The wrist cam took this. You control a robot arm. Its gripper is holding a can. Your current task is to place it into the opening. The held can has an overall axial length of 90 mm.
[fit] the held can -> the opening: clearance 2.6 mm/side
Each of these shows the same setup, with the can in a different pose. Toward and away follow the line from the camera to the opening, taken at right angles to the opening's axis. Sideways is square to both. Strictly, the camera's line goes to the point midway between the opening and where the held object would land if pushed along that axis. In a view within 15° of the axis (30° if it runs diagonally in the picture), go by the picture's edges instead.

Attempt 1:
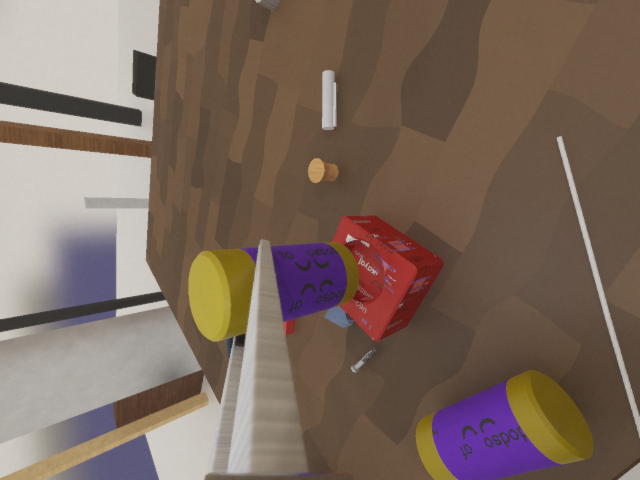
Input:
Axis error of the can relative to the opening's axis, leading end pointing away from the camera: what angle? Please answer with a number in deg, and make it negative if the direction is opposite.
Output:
2

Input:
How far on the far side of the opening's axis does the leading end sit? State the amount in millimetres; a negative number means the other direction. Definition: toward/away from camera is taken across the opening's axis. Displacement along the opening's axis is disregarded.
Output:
-6.9
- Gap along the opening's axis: 28.7 mm

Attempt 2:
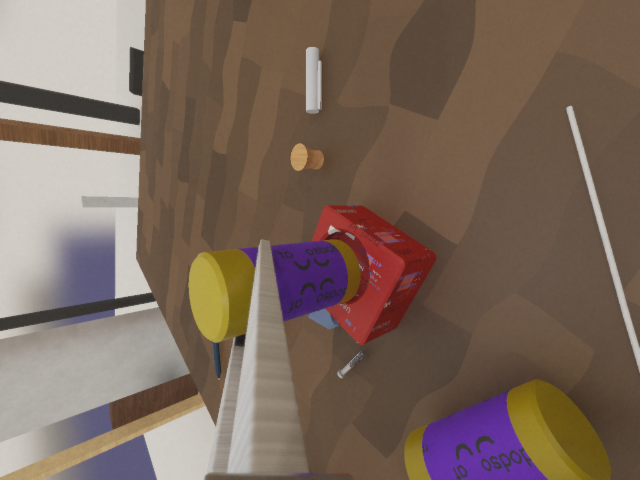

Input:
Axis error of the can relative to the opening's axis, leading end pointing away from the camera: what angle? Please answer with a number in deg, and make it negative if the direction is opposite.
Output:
0
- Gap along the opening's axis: 2.5 mm

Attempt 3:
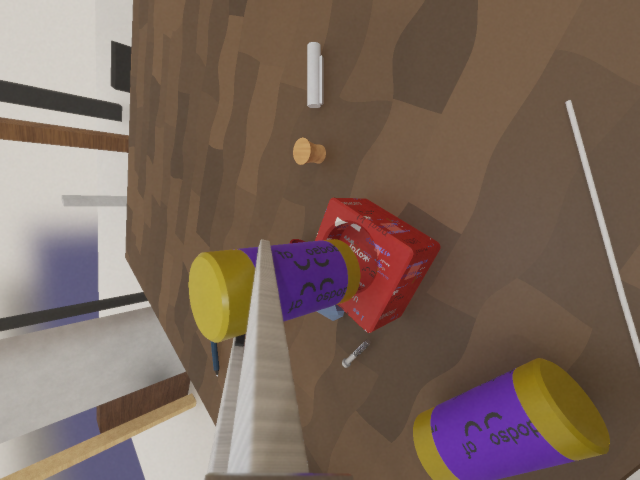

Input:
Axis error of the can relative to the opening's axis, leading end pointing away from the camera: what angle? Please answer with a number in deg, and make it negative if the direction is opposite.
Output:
-2

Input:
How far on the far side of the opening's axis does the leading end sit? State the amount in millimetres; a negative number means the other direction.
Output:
1.6
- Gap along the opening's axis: 10.5 mm

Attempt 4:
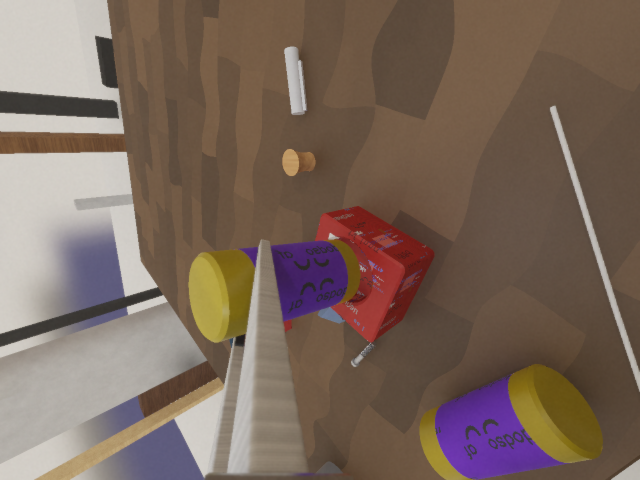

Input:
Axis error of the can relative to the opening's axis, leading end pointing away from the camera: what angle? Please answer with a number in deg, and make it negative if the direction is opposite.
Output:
3

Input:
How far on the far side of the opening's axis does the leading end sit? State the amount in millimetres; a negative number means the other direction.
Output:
-6.1
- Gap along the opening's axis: 10.1 mm

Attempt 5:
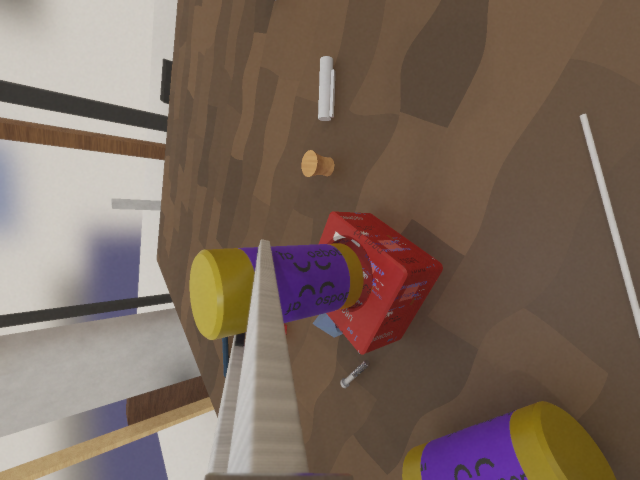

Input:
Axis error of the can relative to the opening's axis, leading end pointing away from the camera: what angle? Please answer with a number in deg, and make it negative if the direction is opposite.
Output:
0

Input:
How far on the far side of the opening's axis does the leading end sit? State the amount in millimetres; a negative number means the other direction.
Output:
-1.2
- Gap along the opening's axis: 2.8 mm

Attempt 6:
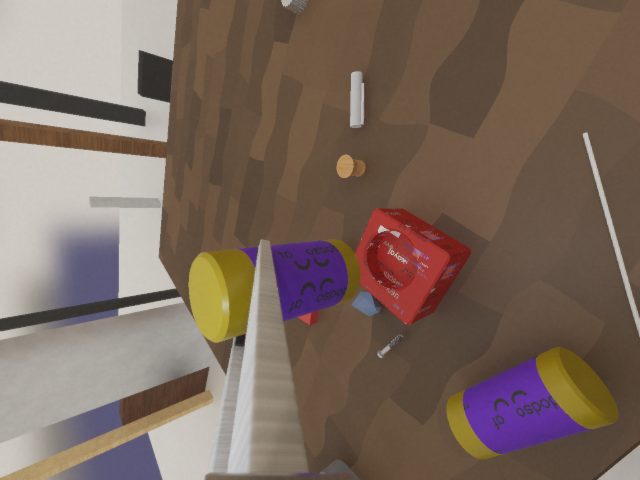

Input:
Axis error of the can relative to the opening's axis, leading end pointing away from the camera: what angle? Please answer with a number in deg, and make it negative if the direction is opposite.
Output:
0

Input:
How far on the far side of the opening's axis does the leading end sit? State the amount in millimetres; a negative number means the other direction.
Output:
0.0
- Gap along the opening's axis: 60.0 mm

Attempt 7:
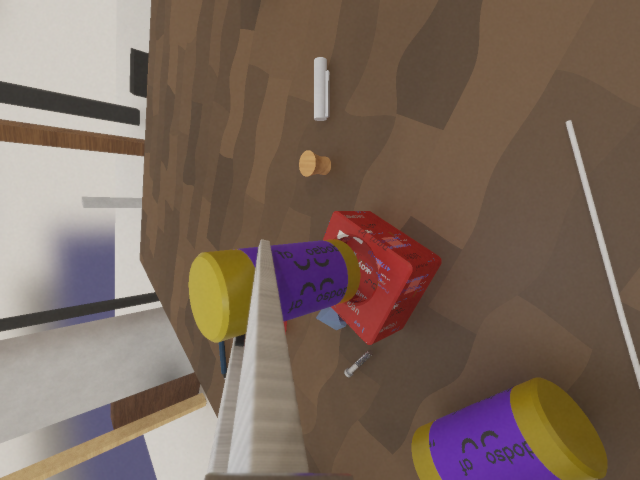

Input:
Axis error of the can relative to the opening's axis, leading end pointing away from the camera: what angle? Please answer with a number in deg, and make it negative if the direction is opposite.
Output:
0

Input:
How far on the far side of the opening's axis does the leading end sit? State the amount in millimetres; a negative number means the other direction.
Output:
-2.1
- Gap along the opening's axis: 13.1 mm
